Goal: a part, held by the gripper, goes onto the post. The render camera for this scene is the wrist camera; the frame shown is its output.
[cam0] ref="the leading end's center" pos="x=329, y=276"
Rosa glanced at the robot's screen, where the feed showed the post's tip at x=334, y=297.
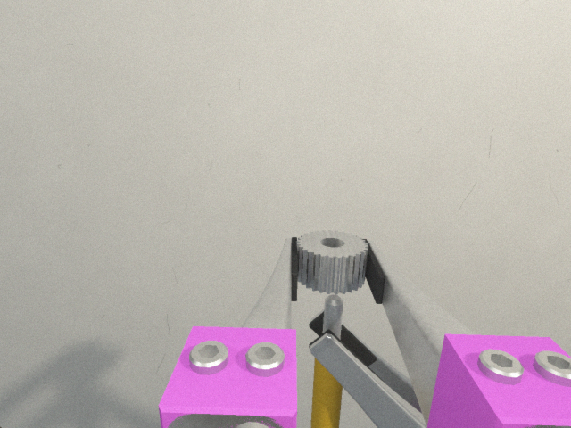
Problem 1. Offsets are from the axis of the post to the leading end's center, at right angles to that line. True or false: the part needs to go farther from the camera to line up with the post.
False
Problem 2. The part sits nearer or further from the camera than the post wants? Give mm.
Further, 1.7 mm.
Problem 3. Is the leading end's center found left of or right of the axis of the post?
left
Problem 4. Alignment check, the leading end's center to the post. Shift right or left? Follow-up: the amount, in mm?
right, 1.8 mm
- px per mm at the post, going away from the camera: 1.6
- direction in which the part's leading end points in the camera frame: [-0.02, 0.95, 0.31]
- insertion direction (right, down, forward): [-0.02, 0.95, 0.31]
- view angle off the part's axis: 62°
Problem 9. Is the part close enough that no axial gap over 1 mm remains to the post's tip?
no
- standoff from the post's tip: 6.5 mm
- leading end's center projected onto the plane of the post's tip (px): x=328, y=294
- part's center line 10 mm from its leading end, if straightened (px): x=331, y=248
